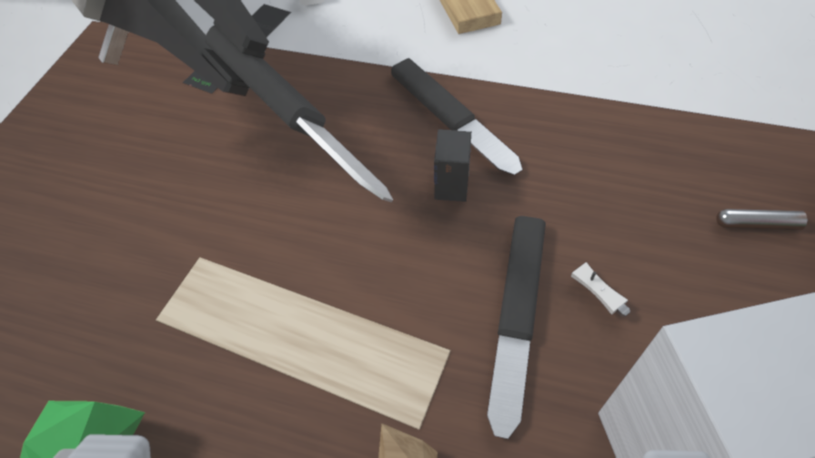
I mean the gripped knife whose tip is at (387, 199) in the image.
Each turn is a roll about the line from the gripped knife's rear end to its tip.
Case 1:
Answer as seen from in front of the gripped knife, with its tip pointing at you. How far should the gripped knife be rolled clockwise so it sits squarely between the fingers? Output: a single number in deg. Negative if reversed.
-11
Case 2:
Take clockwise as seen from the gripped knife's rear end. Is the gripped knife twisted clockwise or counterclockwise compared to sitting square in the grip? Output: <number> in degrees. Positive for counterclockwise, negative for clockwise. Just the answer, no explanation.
11
